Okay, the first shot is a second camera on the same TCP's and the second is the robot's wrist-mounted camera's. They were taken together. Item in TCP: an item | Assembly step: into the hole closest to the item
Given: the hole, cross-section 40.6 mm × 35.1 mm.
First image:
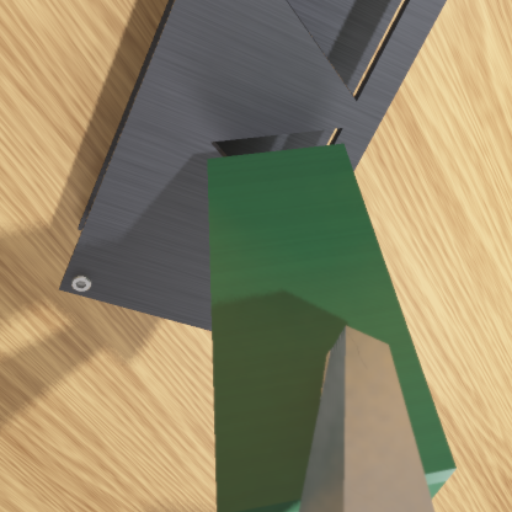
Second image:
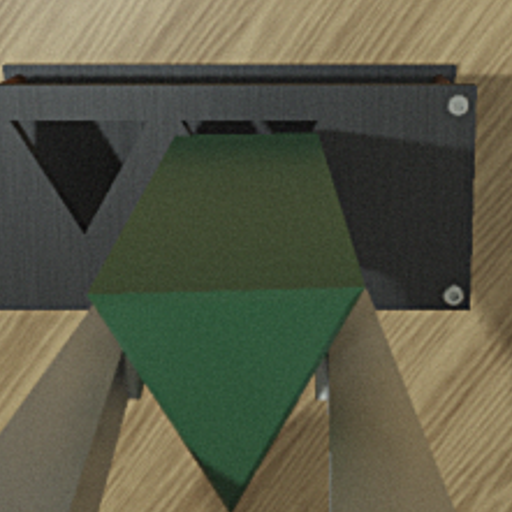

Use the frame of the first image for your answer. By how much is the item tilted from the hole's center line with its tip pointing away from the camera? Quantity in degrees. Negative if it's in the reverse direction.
-4.6
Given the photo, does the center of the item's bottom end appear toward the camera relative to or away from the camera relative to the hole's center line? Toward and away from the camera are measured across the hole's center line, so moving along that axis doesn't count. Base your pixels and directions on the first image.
Toward
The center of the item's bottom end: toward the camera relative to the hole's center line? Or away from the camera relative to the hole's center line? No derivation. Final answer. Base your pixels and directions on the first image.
Toward
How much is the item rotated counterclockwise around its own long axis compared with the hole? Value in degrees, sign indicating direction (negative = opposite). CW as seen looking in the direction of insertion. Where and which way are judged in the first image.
0.0
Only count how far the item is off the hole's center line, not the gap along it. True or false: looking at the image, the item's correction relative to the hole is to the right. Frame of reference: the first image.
True
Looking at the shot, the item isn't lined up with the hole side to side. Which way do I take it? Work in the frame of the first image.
Right
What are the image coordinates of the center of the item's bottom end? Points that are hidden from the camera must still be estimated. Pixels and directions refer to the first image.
(279, 182)
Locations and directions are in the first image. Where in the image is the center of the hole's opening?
(281, 169)
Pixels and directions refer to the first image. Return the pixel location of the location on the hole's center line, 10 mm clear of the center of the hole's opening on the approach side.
(284, 183)
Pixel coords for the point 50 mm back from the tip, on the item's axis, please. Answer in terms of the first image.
(299, 287)
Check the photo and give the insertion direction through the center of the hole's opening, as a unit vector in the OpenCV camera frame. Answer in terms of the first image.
[-0.21, -0.48, 0.85]
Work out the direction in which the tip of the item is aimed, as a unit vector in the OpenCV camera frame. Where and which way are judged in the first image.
[-0.22, -0.54, 0.81]
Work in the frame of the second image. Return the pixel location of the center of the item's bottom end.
(247, 173)
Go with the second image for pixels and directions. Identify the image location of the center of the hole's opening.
(250, 158)
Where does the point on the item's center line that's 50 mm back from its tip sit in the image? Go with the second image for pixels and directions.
(242, 227)
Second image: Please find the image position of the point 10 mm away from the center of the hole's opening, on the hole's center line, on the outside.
(247, 168)
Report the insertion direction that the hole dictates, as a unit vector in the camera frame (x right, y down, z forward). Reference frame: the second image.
[0.00, -0.16, 0.99]
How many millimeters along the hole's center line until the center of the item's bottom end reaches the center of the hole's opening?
10 mm
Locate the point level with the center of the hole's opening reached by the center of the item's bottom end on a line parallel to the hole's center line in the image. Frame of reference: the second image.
(250, 163)
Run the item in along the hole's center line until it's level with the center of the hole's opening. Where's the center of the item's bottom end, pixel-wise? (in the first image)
(277, 167)
